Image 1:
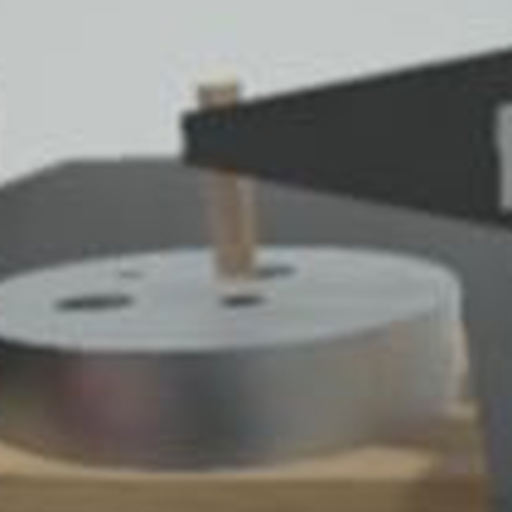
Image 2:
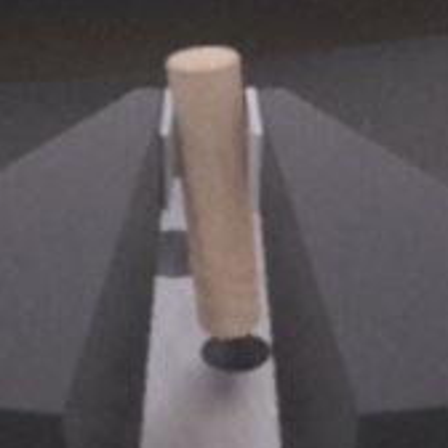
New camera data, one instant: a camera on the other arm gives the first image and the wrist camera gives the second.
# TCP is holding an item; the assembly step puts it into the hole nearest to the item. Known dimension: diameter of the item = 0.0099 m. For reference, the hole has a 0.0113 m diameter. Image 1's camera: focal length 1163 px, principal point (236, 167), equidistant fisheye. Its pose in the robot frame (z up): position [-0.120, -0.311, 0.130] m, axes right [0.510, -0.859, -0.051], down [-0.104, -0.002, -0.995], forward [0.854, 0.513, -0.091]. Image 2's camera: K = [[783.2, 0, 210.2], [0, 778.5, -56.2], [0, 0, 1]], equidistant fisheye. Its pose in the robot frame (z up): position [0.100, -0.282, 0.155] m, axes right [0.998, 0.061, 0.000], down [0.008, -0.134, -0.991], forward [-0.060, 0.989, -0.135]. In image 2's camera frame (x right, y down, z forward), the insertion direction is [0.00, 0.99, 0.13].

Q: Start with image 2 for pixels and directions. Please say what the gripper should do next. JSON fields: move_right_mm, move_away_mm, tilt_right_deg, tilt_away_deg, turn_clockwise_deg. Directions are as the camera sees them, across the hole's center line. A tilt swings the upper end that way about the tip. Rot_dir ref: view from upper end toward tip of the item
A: {"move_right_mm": 1.0, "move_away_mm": -0.2, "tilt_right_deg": 5, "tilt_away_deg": 0, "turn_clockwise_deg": 0}
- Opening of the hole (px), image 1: (241, 300)
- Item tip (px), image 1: (237, 275)
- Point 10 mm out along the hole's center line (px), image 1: (238, 256)
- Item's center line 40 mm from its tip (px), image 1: (219, 98)
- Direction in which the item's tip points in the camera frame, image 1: [0.10, 0.98, 0.17]
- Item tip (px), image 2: (230, 321)
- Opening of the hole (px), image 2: (235, 351)
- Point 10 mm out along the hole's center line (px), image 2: (236, 301)
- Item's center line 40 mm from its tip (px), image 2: (205, 82)
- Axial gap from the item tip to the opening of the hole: 6.0 mm
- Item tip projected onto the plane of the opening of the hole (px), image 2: (229, 350)
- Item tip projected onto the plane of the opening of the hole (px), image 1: (238, 301)
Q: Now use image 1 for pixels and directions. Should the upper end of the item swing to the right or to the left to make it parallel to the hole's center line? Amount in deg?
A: Right, 3°
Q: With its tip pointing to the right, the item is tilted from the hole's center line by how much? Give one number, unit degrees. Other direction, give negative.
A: 3
